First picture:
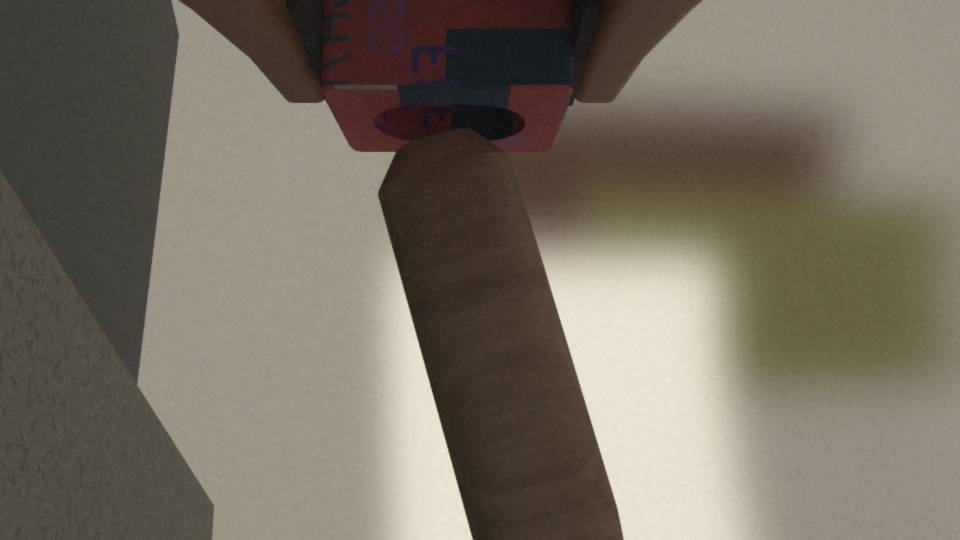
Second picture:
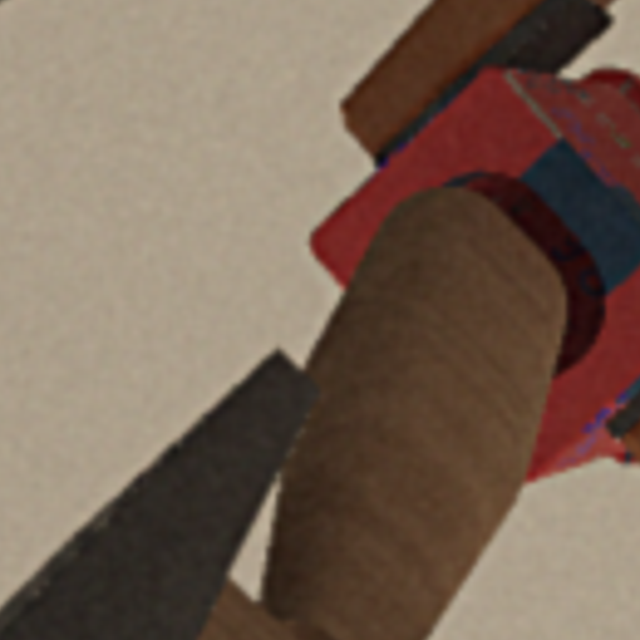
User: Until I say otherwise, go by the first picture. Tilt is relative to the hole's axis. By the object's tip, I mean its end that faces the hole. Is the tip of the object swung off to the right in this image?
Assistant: No.

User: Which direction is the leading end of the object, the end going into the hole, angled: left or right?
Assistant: left

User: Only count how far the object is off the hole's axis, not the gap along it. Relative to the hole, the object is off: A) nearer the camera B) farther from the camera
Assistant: B

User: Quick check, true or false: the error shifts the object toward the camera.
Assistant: False

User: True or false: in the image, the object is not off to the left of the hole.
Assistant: False

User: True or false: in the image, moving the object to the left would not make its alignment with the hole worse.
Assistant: False
